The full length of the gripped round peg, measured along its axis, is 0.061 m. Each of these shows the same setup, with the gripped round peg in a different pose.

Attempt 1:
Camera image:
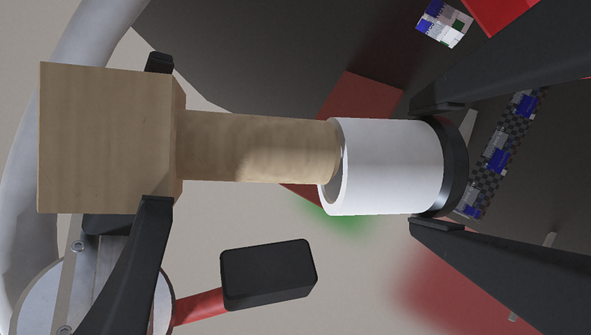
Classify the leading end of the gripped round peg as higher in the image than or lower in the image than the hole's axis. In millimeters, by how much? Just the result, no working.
Higher, 3 mm
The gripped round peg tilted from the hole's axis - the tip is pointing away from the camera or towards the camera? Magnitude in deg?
0°
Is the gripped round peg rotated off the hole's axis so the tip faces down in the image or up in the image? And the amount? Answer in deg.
Down, 2°
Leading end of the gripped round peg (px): [332, 153]
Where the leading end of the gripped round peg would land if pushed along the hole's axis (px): [334, 153]
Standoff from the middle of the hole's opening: 0 mm

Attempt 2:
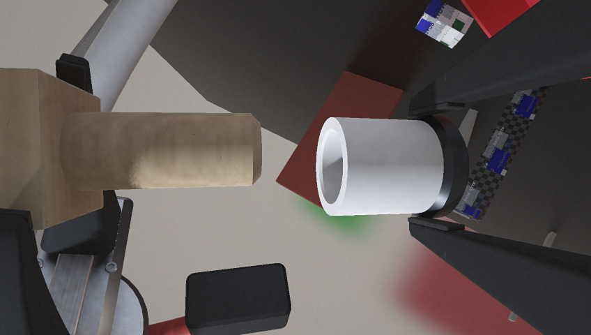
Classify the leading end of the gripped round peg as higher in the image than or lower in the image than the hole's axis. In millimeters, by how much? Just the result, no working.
Higher, 4 mm
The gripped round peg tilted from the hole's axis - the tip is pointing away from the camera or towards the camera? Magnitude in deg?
Towards, 3°
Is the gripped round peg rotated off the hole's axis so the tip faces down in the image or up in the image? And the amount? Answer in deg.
Up, 1°
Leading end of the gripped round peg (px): [259, 149]
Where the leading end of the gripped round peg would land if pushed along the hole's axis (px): [342, 150]
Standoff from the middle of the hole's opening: 20 mm

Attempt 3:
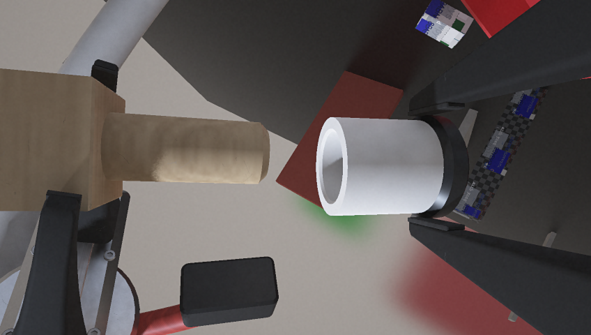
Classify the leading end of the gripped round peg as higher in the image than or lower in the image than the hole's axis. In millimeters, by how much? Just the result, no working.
Higher, 3 mm
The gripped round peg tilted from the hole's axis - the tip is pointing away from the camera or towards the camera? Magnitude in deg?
Away, 1°
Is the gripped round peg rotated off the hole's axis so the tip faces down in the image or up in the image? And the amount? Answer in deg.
Down, 2°
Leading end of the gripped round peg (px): [265, 153]
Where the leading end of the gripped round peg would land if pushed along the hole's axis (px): [325, 154]
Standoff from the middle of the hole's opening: 17 mm

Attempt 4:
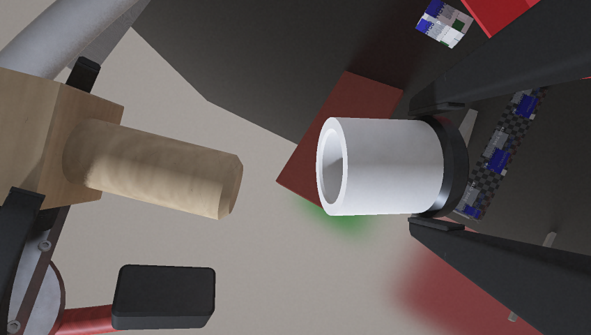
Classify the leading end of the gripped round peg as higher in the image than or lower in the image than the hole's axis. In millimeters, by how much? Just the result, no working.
Lower, 6 mm
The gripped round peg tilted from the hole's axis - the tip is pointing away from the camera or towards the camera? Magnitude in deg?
Towards, 11°
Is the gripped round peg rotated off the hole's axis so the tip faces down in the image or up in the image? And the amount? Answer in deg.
Down, 15°
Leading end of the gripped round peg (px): [236, 189]
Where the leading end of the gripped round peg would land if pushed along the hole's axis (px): [332, 188]
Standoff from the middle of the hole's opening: 25 mm
